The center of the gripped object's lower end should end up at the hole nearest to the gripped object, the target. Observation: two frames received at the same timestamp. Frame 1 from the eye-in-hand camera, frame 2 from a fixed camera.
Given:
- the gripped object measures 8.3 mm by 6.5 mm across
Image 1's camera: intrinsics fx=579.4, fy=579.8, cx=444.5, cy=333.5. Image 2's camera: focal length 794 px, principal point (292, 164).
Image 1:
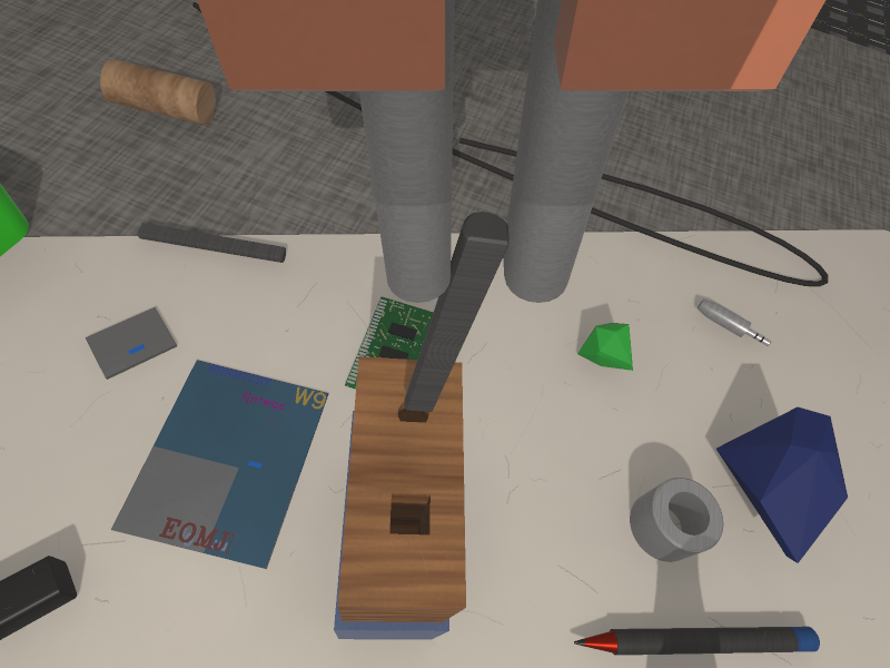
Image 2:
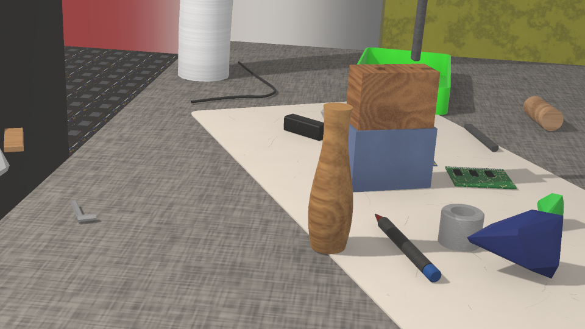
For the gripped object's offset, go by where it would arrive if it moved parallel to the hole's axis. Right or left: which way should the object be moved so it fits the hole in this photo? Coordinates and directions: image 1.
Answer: left

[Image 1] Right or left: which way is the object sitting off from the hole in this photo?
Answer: right

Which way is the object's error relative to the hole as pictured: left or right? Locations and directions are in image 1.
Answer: Right

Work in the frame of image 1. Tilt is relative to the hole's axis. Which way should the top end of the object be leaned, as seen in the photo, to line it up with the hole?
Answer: Left
